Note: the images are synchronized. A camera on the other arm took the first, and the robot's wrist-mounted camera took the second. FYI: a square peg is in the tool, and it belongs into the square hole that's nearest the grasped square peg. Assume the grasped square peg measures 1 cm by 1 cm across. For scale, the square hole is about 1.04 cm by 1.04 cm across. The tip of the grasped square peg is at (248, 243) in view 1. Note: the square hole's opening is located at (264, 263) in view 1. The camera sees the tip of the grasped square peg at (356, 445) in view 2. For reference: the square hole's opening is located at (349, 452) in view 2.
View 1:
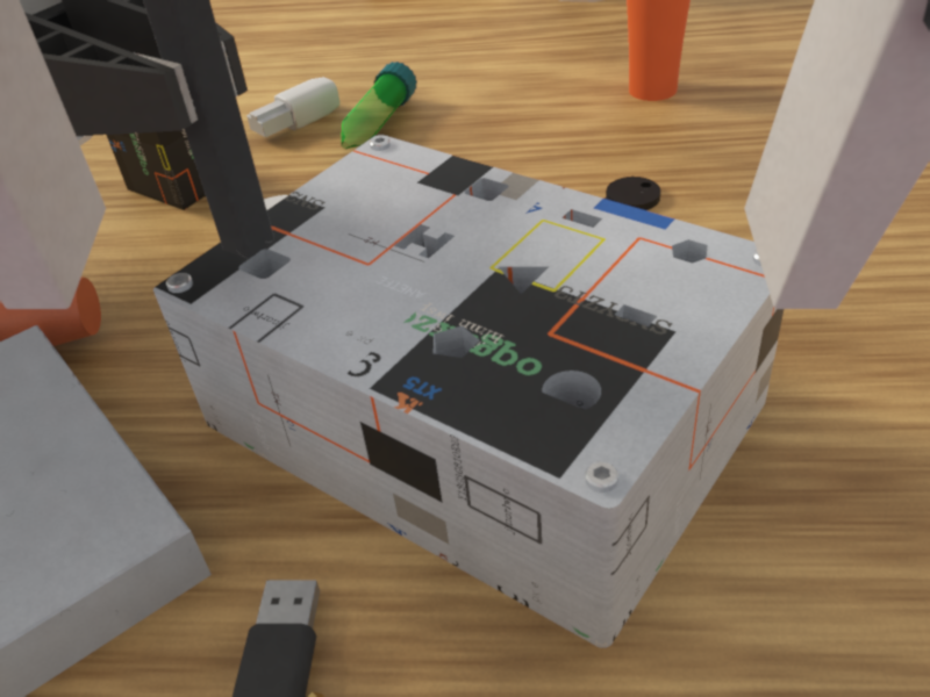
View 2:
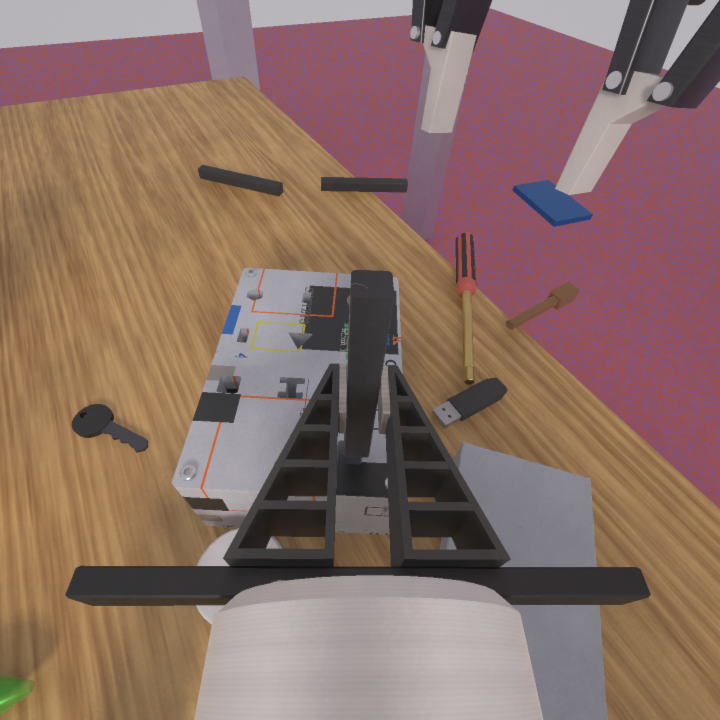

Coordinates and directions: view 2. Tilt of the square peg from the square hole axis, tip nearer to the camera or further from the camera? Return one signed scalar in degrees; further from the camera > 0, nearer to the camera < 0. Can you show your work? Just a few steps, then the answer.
Tip at (356, 445)
50 mm back along its center line: (364, 368)
If it were straight, that would be at (364, 368)
The difference has a component of 0.0 px nearer to the camera
At about 2.66 px/mm, that's 0.0 / 2.66 = 0.0 mm
Its tail end leans asin(0.0 / 50) = 0° that way
=> 0
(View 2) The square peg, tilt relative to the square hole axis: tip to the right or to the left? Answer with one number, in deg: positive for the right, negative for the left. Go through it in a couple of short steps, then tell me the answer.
Tip at (356, 445)
50 mm back along its center line: (364, 368)
If it were straight, that would be at (364, 368)
The difference has a component of 0.0 px to the left
At about 3.36 px/mm, that's 0.0 / 3.36 = 0.0 mm
Its tail end leans asin(0.0 / 50) = 0° that way
=> 0
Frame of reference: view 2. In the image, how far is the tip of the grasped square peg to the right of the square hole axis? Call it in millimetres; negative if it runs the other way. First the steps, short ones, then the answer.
Tip at (356, 445), square hole at (349, 452)
Gap along the axis ≈ 7.5 mm
Pushed straight in, it lands at (355, 454)
Its miss has a component of 6.0 px to the right
Scale that way ≈ 2.44 px/mm
Offset = 6.0 / 2.44 = 2.5 mm
=> 2.5
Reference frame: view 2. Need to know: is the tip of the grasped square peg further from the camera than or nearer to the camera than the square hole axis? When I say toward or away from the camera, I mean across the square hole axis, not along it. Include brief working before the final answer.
View 2: tip at (356, 445), square hole at (349, 452)
View 1: tip at (248, 243), square hole at (264, 263)
Let g be the gap along the axis, d the offset away from view 2's camera, and s the offset to the right in view 2
s ≈ 2.5 mm
In view 2 it looks 2.6 mm out along the axis: 0.44 g + 0.9 d - 0.02 s = 2.6
In view 1 it looks 5.8 mm out along the axis: 0.83 g - 0.46 d - 0.31 s = 5.8
Solving: g = 7.5 mm, d = -0.7 mm
=> nearer
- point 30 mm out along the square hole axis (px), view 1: (234, 159)
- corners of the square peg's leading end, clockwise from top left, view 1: (220, 248), (248, 228), (277, 238), (249, 259)
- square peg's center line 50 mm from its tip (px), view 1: (191, 48)
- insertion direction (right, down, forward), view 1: [0.09, 0.74, 0.66]
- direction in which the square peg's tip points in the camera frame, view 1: [0.09, 0.74, 0.66]
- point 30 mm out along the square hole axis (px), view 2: (352, 414)
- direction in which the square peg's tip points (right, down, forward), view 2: [-0.05, 0.62, 0.78]
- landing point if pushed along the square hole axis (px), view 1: (255, 267)
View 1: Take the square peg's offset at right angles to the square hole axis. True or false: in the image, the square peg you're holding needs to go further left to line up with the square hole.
False
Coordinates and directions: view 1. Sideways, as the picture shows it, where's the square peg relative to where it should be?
Too far left
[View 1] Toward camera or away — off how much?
0.8 mm toward the camera.
